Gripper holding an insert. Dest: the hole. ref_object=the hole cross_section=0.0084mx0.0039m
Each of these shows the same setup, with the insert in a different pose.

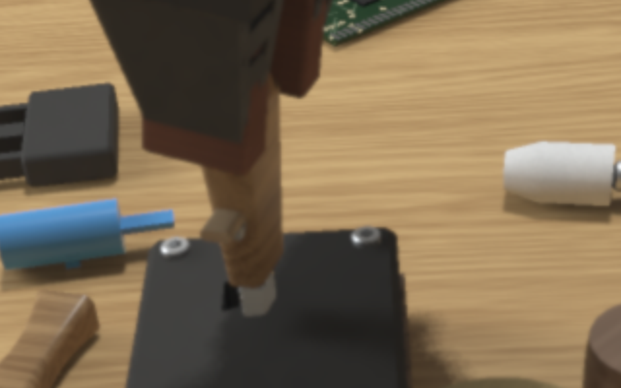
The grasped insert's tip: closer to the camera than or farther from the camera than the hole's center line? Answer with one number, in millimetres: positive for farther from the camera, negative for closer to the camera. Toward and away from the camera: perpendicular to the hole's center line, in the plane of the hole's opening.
-7.6
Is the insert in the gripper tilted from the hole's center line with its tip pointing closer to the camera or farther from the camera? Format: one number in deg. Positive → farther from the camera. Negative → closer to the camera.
0.0
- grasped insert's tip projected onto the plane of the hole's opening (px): (263, 319)

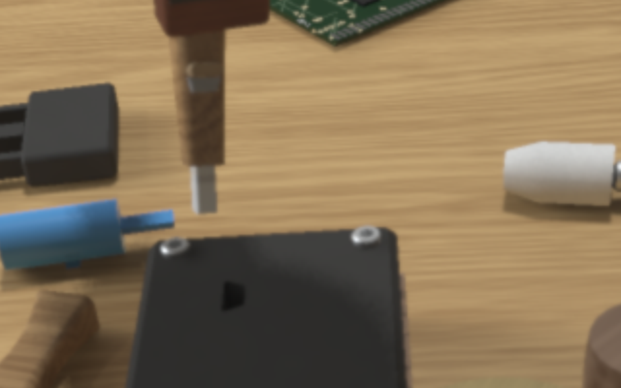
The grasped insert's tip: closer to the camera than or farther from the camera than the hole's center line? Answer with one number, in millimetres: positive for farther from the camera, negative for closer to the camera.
0.9
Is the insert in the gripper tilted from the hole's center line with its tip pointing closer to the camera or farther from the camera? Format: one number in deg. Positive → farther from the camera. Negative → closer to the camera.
-28.4
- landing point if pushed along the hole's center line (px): (218, 294)

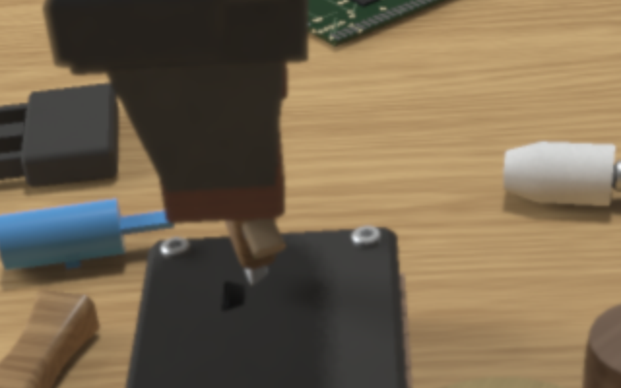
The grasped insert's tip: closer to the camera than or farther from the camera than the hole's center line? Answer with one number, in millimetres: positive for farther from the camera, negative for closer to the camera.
2.3
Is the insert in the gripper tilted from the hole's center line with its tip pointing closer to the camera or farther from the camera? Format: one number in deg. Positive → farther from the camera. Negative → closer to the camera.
20.7
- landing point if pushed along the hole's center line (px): (256, 284)

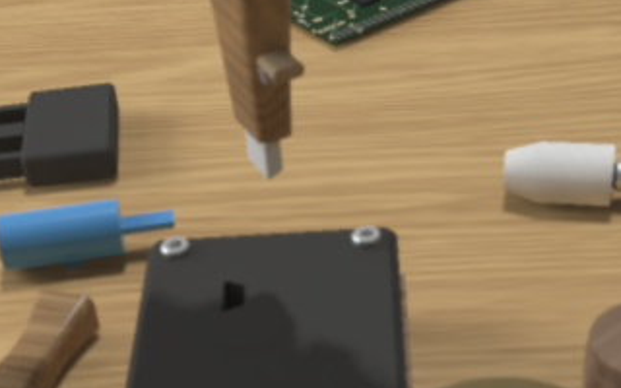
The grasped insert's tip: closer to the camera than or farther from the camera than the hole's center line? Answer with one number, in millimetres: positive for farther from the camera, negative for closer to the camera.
3.4
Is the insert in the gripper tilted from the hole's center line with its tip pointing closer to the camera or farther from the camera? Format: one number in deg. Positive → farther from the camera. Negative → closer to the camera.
0.0
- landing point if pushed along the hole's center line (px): (280, 277)

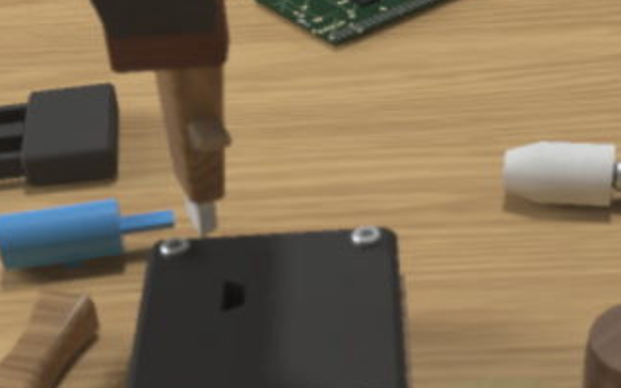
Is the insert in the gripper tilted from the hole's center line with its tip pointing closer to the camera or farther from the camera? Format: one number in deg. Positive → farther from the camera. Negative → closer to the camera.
1.3
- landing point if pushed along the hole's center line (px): (215, 297)

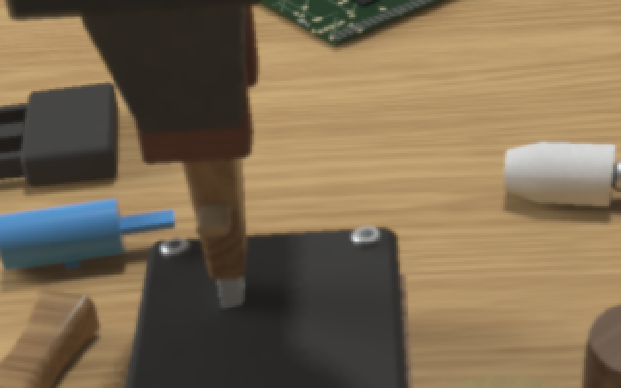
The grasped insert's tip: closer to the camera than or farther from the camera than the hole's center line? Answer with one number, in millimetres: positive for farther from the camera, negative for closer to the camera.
0.0
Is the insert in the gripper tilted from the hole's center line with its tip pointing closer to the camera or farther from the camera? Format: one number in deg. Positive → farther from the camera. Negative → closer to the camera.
0.0
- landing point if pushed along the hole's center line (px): (233, 295)

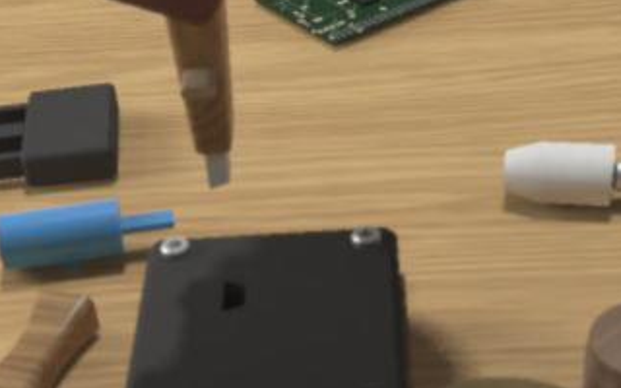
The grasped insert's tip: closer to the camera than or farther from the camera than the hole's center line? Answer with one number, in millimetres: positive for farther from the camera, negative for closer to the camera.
6.6
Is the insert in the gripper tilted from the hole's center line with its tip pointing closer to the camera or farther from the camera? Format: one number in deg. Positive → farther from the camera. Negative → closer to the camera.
0.0
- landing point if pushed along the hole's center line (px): (234, 272)

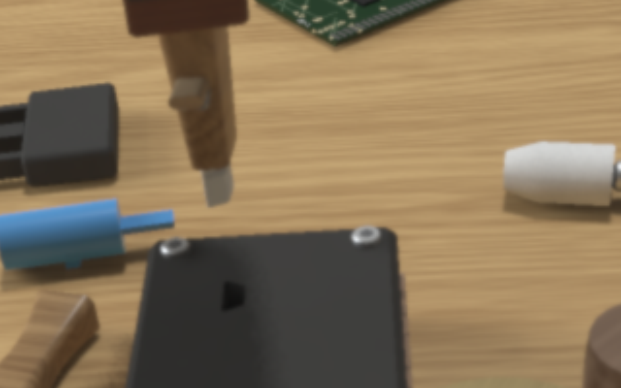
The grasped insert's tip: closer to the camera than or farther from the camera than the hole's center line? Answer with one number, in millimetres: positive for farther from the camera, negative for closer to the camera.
-3.9
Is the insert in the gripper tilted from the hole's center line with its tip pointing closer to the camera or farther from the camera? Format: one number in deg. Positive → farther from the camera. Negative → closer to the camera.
-3.3
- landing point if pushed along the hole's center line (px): (238, 309)
